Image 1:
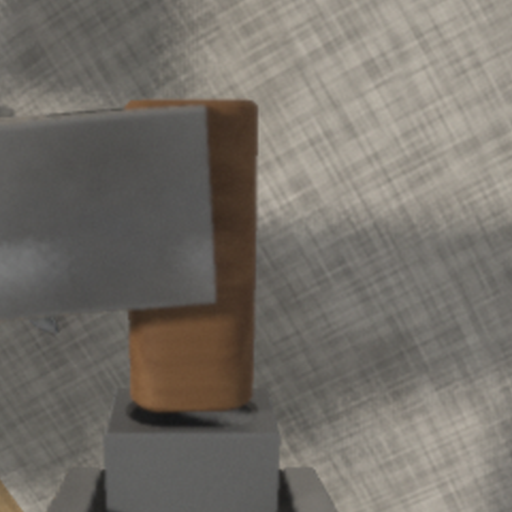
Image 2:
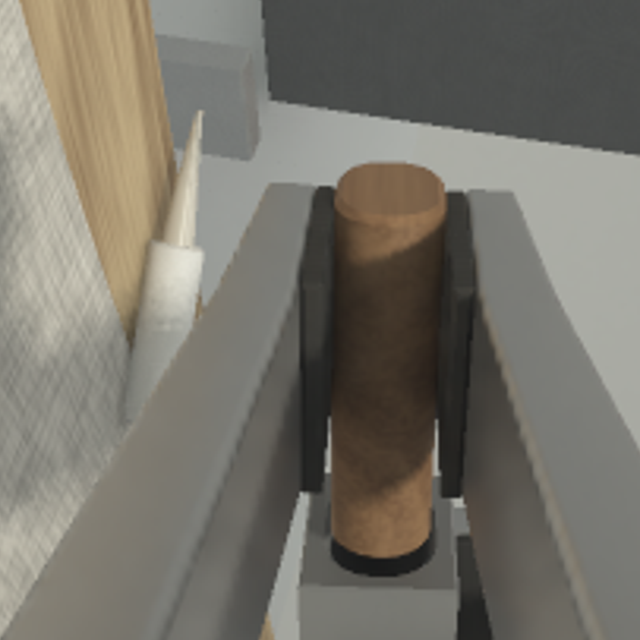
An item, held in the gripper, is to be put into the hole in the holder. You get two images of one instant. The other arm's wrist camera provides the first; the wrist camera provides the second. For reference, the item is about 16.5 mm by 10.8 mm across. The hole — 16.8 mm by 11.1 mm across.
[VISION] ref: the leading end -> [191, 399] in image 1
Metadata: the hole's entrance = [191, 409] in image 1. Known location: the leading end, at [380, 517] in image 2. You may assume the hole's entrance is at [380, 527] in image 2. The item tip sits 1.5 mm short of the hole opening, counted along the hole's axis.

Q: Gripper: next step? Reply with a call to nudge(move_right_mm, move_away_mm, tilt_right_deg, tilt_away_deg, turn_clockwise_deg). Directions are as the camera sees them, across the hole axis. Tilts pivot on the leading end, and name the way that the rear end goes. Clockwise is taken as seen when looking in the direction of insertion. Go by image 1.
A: nudge(0.0, 0.0, 0, 0, 0)
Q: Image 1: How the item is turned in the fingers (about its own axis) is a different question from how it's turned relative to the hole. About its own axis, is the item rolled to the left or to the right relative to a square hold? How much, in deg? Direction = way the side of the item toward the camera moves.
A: 0°
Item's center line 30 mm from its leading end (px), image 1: [191, 175]
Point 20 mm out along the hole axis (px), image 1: [191, 264]
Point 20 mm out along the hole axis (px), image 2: [384, 374]
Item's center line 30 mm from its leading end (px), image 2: [388, 275]
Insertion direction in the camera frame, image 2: [-0.04, 0.97, 0.24]
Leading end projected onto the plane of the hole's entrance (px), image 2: [380, 527]
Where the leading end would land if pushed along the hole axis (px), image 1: [191, 409]
